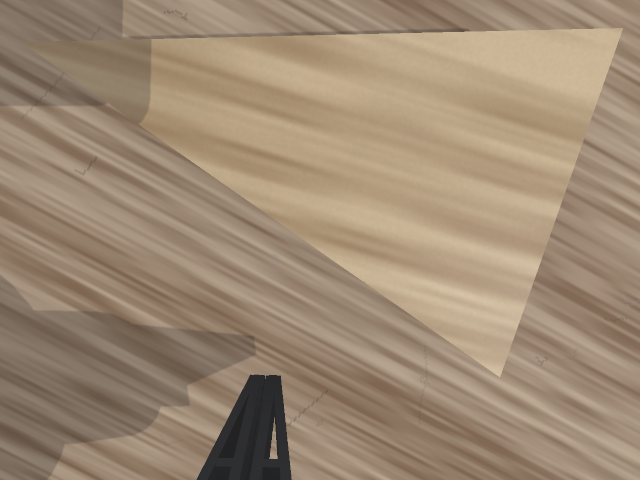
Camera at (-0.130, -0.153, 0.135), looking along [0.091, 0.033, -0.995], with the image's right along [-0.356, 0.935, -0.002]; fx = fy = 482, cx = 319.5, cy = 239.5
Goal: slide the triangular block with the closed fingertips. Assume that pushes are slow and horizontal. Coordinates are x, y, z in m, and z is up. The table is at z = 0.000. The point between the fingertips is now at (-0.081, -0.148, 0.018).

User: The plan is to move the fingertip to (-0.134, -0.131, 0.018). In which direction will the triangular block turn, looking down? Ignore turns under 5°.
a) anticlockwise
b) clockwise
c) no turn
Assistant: a

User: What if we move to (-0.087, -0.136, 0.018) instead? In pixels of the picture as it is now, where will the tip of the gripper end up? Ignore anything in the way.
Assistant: (322, 378)

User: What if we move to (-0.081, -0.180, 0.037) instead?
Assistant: (116, 368)

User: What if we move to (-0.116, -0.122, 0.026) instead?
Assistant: (424, 299)

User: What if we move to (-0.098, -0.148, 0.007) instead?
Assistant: (291, 311)

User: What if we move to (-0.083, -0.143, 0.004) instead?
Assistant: (291, 363)
